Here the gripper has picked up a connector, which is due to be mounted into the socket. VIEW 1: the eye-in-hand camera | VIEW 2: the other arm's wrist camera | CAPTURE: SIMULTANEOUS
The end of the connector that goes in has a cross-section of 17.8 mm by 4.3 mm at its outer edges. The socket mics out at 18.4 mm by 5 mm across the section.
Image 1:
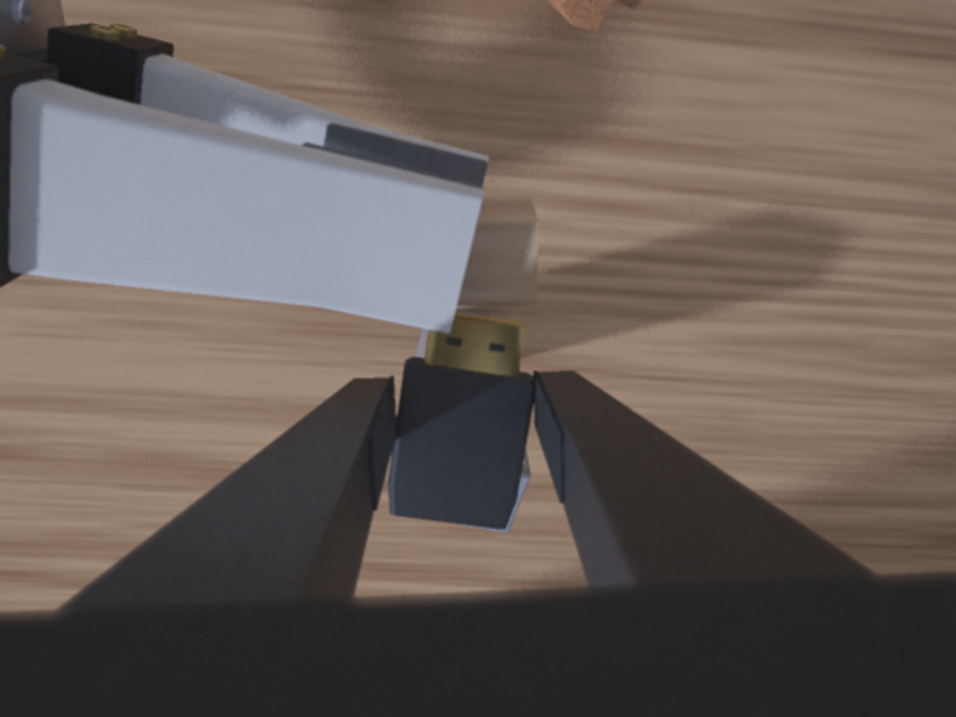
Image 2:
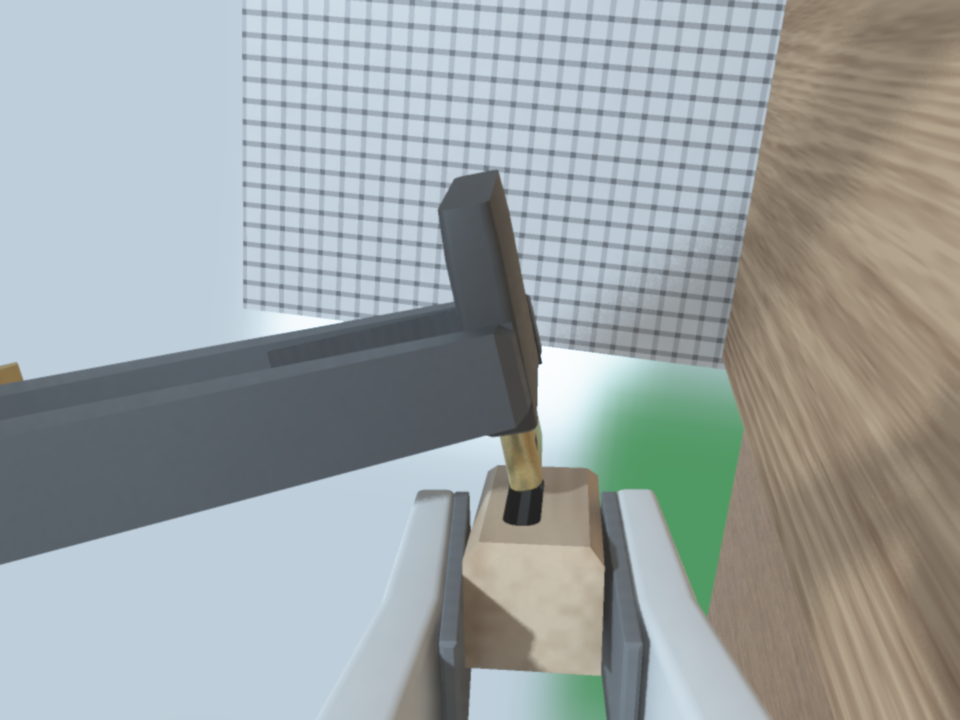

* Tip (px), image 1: [479, 317]
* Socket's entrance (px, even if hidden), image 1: [447, 298]
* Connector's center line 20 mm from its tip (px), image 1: [463, 420]
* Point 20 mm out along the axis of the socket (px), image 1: [448, 397]
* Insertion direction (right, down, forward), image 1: [0.00, -0.91, -0.41]
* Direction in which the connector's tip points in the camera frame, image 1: [0.15, -0.96, -0.22]
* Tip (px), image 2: [527, 460]
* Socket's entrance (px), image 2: [524, 499]
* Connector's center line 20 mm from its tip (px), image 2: [499, 329]
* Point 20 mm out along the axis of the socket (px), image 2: [526, 356]
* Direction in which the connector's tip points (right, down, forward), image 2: [0.20, 0.92, 0.35]
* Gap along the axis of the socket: 3.6 mm
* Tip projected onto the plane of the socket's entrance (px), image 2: [527, 484]
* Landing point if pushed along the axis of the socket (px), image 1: [479, 298]
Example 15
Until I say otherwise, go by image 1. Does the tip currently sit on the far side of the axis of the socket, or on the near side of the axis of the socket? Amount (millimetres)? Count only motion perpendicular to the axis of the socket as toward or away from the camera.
Far side, 0.1 mm
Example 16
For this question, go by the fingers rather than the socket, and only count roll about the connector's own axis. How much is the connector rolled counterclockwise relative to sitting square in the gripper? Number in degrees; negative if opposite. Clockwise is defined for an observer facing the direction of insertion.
0.3
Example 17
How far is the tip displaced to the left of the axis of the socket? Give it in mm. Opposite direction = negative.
-5.8
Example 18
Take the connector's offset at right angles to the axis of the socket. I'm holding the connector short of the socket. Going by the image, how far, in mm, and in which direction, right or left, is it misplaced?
5.8 mm, right
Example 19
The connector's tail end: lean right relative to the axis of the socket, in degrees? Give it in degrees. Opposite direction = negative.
-9.1
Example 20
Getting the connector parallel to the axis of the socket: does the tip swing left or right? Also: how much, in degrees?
Left, 9.1°
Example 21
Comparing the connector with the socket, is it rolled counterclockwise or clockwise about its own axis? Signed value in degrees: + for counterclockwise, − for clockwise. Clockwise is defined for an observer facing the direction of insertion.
1.0
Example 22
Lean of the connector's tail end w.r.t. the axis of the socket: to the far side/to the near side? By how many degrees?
Near side, 11.0°
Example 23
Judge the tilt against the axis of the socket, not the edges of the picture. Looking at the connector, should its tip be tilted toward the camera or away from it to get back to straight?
toward
